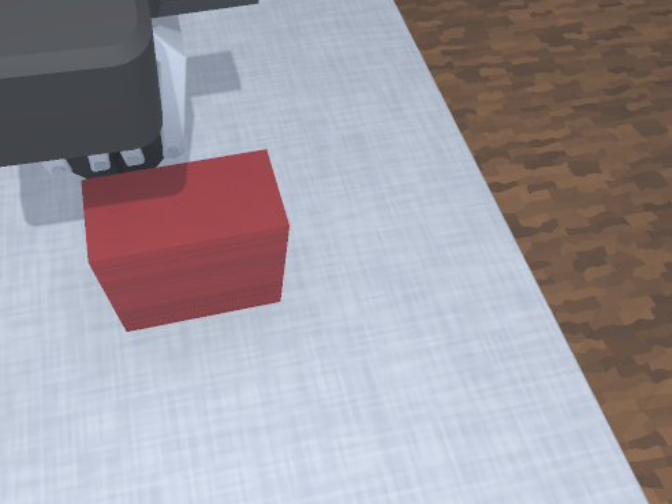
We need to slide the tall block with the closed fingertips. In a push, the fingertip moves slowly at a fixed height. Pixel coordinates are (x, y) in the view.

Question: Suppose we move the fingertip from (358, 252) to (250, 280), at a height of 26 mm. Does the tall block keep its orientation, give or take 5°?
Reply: No
